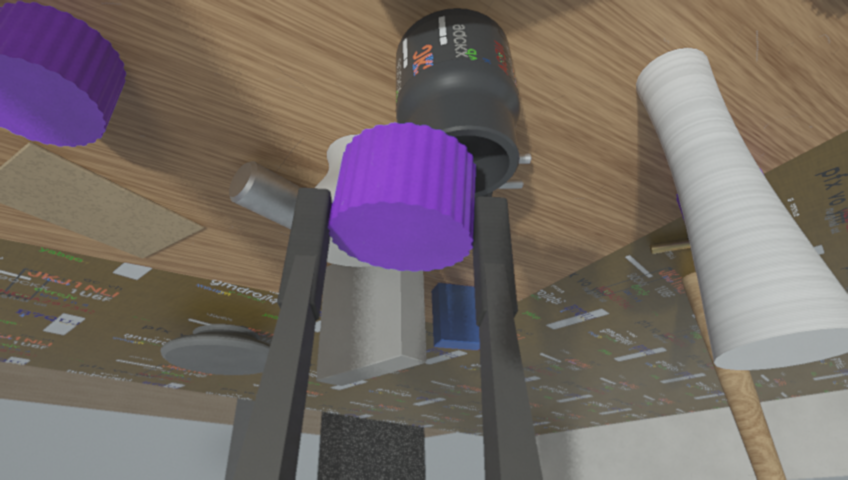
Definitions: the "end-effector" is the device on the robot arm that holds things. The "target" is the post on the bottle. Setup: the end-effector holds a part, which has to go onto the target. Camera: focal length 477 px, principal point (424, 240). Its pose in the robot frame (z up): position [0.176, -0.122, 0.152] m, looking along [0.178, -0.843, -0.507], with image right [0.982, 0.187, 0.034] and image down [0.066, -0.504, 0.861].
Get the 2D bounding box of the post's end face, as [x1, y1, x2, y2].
[408, 129, 517, 199]
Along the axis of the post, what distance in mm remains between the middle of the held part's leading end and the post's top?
3.8 mm
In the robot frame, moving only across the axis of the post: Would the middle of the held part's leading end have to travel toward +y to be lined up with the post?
no
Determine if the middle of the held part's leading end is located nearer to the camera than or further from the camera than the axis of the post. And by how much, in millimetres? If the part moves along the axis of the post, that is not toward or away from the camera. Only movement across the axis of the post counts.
nearer, 6.1 mm
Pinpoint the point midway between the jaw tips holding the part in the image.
(403, 204)
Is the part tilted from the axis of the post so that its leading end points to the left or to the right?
right
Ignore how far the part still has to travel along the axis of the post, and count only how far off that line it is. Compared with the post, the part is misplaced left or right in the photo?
Left
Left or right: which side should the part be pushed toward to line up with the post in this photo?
right
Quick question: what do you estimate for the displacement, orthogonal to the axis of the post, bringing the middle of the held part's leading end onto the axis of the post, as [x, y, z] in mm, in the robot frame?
[18.3, -1.6, 0.0]
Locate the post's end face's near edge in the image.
(463, 129)
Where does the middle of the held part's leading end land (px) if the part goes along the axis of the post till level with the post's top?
(408, 159)
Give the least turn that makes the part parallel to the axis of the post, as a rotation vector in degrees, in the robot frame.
[-3, 6, 0]
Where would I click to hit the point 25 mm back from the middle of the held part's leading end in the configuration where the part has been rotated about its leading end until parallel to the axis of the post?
(410, 236)
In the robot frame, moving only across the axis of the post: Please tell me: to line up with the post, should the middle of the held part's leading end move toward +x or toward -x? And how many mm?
+x, 18.3 mm
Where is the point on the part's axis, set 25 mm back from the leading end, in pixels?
(400, 238)
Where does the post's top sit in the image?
(462, 167)
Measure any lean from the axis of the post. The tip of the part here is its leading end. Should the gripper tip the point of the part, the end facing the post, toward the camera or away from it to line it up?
Away from it
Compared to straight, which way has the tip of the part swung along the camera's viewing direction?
Toward the camera
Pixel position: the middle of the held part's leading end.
(408, 168)
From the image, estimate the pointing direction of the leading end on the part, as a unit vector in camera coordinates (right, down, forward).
[0.08, -0.88, 0.47]
